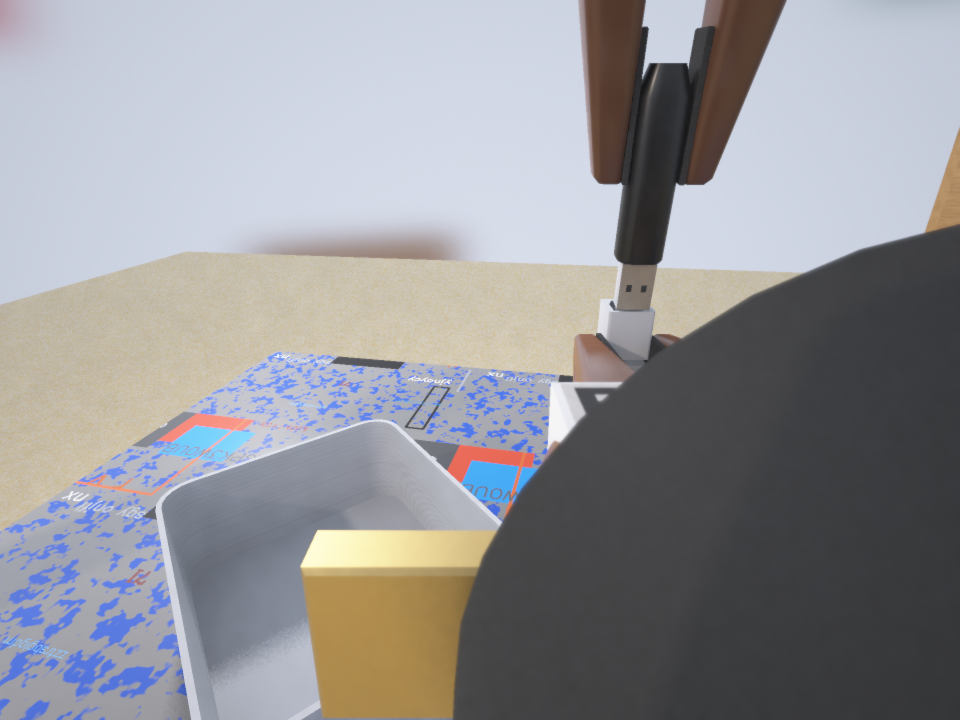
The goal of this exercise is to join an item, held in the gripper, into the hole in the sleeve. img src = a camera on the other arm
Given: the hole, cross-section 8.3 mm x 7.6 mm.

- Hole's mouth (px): [627, 305]
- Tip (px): [629, 304]
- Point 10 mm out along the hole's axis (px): [631, 266]
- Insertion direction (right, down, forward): [0.00, 0.91, 0.40]
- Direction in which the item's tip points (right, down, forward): [0.01, 0.86, 0.51]

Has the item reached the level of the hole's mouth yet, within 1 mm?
Yes
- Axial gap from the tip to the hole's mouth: 1 mm
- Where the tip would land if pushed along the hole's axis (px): [629, 307]

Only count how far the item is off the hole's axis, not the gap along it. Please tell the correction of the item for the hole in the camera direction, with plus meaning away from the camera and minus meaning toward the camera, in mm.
+2 mm

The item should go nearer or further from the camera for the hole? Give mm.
Further, 2 mm.

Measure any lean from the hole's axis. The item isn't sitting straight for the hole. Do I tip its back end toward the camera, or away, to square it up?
Away

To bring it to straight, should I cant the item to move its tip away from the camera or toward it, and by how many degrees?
Tip toward the camera, 6°
